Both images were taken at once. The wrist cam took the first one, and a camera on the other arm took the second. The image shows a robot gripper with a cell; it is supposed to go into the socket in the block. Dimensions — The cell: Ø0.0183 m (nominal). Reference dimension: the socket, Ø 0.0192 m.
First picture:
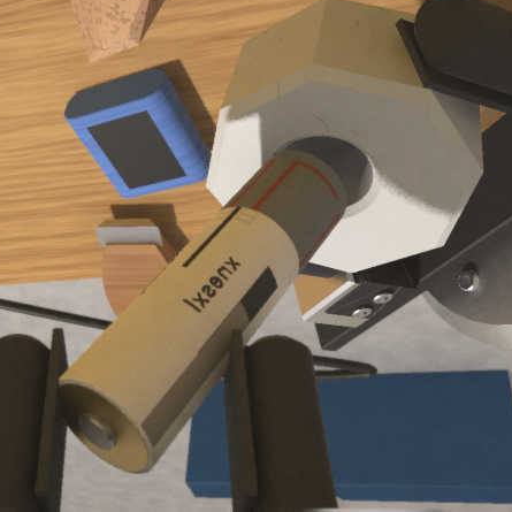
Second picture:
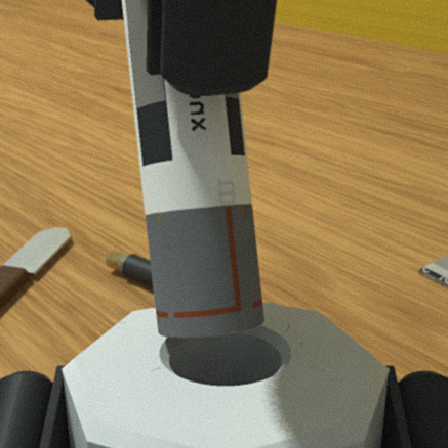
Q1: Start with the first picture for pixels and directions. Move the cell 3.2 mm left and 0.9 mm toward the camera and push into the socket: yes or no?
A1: No. That move goes the wrong way. Tilt the cell's tail end 19.2° right and 3.4° away from the camera, pivoting on its tip. Move the cell 3.2 mm right and 0.9 mm toward the camera. Then slide it straight in.
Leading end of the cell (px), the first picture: (303, 190)
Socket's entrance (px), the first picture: (322, 179)
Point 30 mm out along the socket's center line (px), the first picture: (302, 294)
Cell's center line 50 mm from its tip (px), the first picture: (159, 358)
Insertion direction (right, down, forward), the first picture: [0.27, -0.67, 0.69]
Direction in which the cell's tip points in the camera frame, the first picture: [0.58, -0.53, 0.62]
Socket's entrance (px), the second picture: (225, 350)
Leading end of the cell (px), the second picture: (211, 328)
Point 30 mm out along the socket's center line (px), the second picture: (225, 178)
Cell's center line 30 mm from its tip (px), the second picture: (192, 153)
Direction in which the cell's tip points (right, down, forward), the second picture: [0.11, 0.99, 0.02]
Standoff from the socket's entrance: 2.9 mm
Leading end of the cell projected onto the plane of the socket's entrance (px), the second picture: (211, 343)
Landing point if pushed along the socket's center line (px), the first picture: (305, 180)
